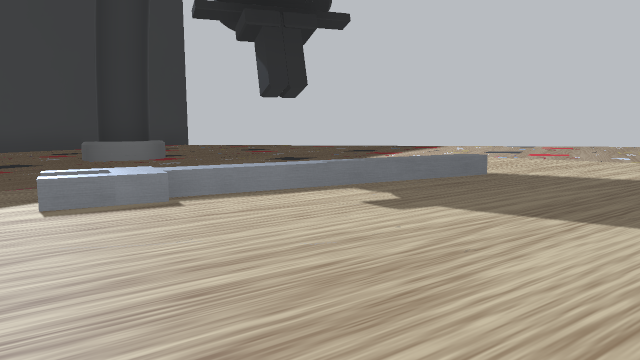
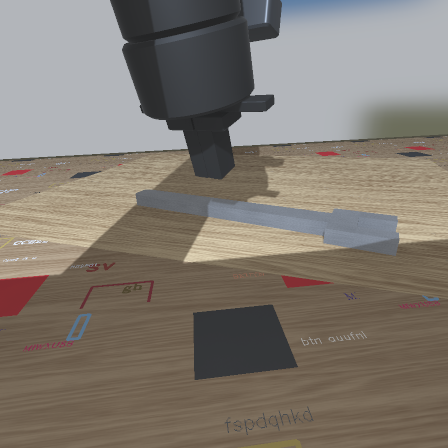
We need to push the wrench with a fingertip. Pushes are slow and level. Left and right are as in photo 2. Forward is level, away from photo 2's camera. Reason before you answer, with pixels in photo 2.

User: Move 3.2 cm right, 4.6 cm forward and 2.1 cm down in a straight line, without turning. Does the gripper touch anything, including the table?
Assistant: Path of the gripper's tip: (215, 172) to (251, 181)
Height above the table: 5.3 cm to 3.2 cm
Nothing is in the way.
Answer: No
